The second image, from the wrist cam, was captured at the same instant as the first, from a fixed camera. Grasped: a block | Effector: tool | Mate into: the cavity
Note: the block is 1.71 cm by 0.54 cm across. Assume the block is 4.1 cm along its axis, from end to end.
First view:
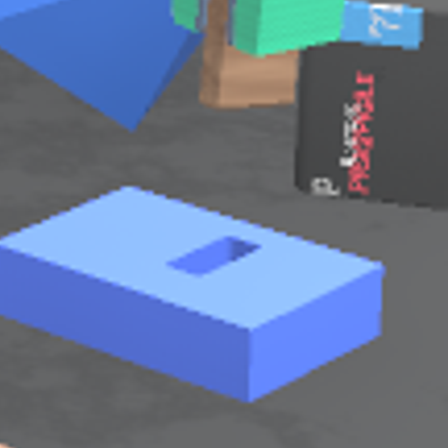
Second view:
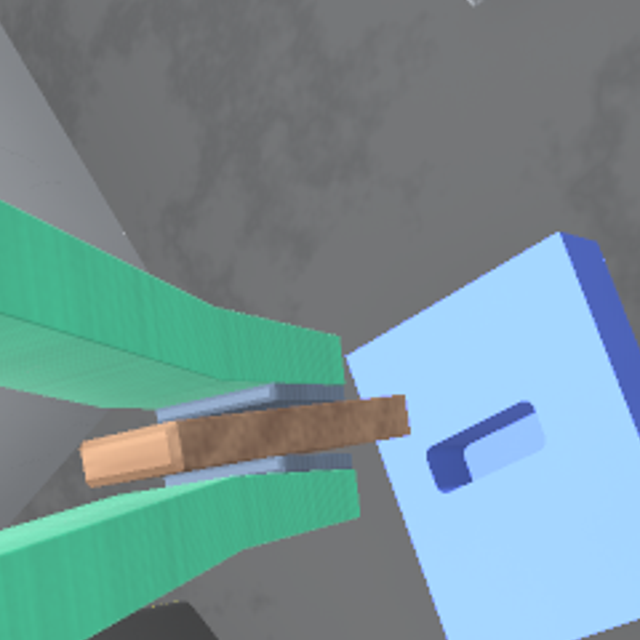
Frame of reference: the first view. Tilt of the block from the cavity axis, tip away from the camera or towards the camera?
towards
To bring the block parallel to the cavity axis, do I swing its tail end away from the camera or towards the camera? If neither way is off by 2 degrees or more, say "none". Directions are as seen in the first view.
towards
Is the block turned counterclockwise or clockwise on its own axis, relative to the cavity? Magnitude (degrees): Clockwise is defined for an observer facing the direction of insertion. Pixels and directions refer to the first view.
clockwise, 15 degrees
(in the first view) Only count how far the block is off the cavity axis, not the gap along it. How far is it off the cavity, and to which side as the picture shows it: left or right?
4.3 mm to the right
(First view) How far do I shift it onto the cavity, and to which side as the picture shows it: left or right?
4.3 mm to the left
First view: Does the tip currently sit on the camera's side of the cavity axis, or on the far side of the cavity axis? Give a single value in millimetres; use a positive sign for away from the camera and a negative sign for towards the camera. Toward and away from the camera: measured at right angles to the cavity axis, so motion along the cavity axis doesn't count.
-1.9
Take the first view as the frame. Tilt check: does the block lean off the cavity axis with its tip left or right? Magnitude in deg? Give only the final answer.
left, 3 degrees
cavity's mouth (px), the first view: [213, 255]
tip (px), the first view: [246, 105]
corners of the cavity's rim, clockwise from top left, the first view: [162, 264], [227, 235], [264, 246], [199, 276]
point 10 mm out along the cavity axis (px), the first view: [216, 202]
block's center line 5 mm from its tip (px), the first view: [248, 77]
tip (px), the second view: [362, 423]
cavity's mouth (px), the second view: [483, 448]
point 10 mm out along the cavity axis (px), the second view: [450, 449]
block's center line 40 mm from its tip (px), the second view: [129, 455]
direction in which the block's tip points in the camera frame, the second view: [0.71, -0.18, 0.68]
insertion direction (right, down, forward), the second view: [0.64, -0.11, 0.76]
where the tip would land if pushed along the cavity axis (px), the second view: [468, 422]
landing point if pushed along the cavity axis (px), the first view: [238, 261]
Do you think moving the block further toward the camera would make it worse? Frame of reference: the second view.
No
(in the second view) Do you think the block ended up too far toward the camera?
No
